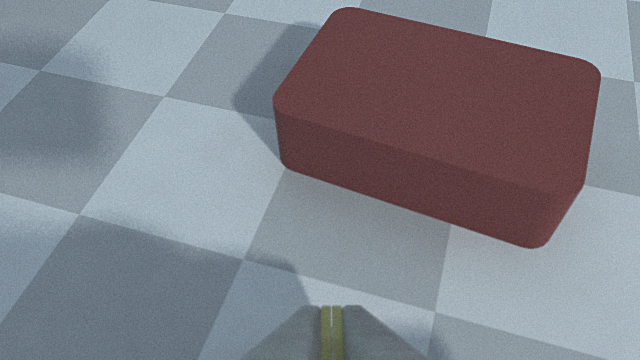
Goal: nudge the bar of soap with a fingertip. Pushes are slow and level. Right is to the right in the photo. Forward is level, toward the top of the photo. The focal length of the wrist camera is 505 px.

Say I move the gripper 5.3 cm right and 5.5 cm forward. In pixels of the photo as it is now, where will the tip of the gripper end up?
(524, 140)

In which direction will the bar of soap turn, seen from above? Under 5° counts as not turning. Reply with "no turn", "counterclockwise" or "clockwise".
counterclockwise

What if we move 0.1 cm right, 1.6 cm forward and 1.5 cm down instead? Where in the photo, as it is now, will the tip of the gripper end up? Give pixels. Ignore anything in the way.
(334, 300)

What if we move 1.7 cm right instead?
(414, 340)

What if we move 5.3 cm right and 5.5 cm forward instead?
(526, 139)
